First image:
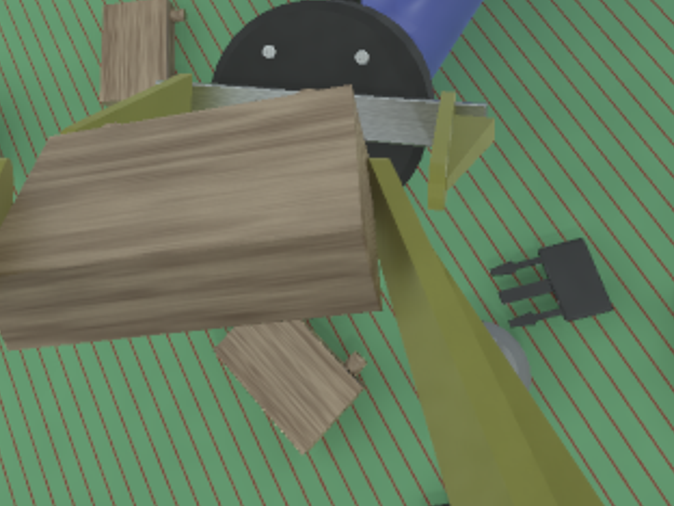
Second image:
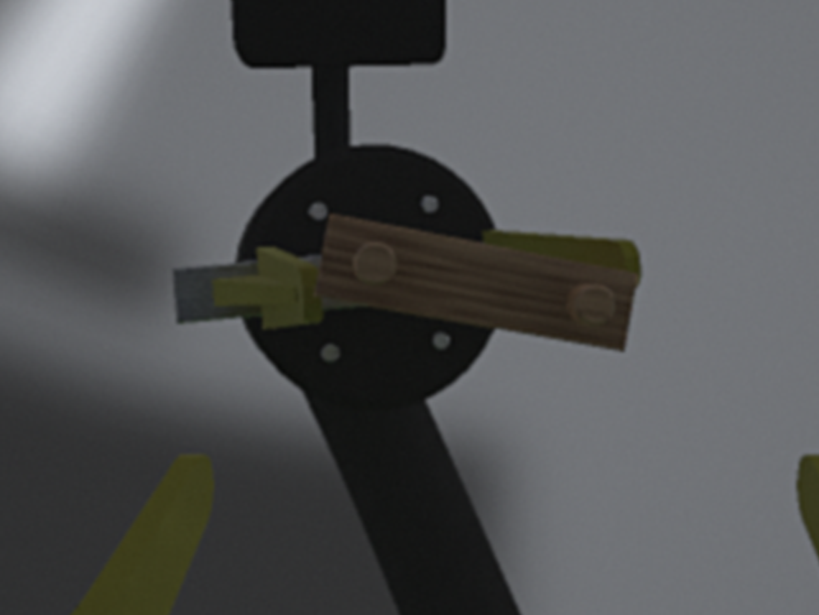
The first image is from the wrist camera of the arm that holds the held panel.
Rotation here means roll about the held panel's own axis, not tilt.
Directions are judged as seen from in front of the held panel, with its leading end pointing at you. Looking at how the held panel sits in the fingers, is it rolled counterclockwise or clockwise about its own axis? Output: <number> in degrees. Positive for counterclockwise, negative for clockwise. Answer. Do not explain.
-16

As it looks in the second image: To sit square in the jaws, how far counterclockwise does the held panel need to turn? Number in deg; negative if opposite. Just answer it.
16

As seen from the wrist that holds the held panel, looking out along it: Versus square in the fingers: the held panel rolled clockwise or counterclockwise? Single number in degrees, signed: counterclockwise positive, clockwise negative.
16
